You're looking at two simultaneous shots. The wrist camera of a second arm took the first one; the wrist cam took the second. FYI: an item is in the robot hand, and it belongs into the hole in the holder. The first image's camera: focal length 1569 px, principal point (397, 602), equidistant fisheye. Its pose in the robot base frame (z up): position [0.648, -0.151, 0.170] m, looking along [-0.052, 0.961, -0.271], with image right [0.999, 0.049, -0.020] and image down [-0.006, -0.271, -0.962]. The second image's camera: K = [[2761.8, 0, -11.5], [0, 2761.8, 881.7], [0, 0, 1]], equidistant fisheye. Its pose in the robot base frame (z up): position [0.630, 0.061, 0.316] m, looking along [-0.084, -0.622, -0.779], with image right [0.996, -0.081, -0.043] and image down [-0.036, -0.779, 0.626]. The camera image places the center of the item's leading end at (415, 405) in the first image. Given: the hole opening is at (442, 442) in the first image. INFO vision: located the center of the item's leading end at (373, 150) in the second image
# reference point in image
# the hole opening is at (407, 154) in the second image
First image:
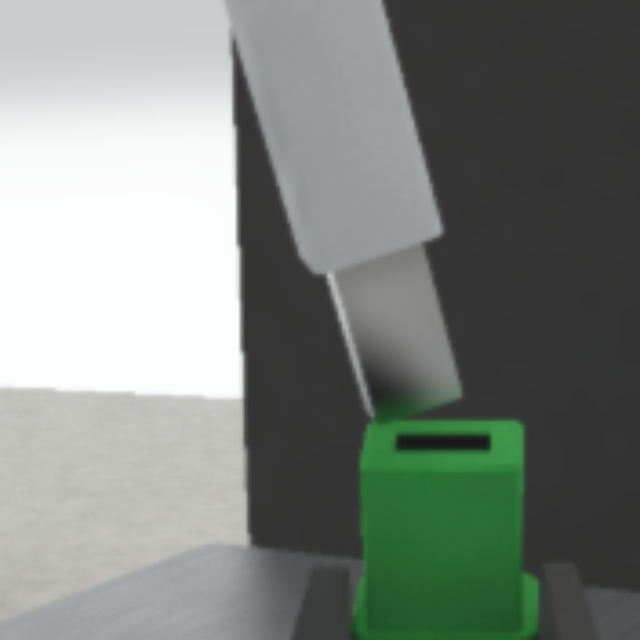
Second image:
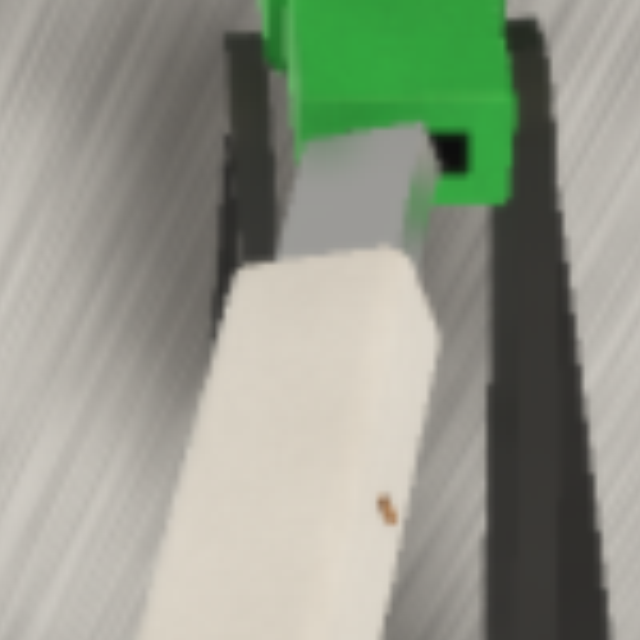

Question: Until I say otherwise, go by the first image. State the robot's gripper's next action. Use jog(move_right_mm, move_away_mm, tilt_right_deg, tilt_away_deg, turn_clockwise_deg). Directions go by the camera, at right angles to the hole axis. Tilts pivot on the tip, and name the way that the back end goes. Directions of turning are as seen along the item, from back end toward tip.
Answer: jog(2.4, -2.5, 13, 0, 20)

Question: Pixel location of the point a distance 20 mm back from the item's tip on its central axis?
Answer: (356, 196)

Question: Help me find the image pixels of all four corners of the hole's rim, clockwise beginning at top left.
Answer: (396, 432), (491, 432), (490, 452), (393, 452)

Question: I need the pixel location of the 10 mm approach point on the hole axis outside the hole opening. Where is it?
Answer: (440, 337)

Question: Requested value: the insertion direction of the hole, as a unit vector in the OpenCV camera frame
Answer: [0.03, 0.85, 0.52]

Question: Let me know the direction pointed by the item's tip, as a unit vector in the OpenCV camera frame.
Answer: [0.25, 0.83, 0.50]

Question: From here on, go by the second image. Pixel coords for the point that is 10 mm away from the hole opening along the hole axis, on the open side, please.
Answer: (420, 253)

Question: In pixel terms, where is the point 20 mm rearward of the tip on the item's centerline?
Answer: (325, 357)

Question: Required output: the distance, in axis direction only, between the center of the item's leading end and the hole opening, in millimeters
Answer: 2.5

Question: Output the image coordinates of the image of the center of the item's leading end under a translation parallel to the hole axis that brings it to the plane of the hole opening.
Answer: (370, 127)

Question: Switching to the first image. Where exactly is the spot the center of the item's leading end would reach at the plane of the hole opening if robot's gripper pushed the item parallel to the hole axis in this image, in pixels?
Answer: (415, 430)

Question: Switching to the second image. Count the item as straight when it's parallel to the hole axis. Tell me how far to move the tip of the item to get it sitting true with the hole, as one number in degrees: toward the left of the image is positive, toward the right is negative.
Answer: 13°

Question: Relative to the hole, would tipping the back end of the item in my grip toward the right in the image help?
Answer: Yes

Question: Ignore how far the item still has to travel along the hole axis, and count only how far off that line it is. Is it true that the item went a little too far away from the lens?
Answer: No

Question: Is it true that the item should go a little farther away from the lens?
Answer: Yes
